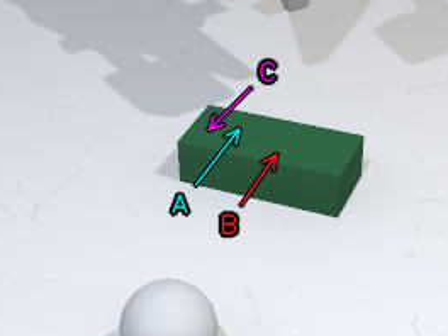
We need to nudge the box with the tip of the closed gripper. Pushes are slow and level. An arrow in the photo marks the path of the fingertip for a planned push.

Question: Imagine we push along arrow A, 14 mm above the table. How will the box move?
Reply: It slides, and turns clockwise by about 45° (seen from above).
